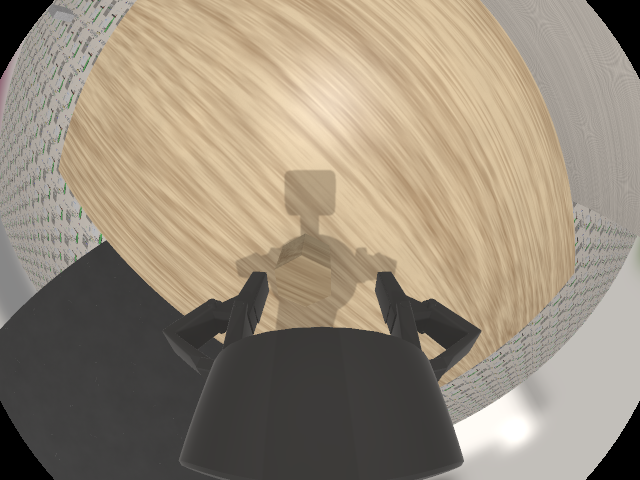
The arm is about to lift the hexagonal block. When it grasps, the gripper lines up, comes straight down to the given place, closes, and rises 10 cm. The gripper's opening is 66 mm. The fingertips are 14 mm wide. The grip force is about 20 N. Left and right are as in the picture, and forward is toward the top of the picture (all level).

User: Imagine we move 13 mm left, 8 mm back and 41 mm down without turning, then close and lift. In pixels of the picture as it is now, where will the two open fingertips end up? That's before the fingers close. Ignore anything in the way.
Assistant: (263, 259) and (347, 259)

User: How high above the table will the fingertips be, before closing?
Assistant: 28 mm

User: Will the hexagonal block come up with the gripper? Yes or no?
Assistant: Yes

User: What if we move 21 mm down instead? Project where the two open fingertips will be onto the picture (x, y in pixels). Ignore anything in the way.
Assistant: (274, 264) and (369, 263)

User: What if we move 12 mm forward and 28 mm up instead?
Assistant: (253, 293) and (391, 293)
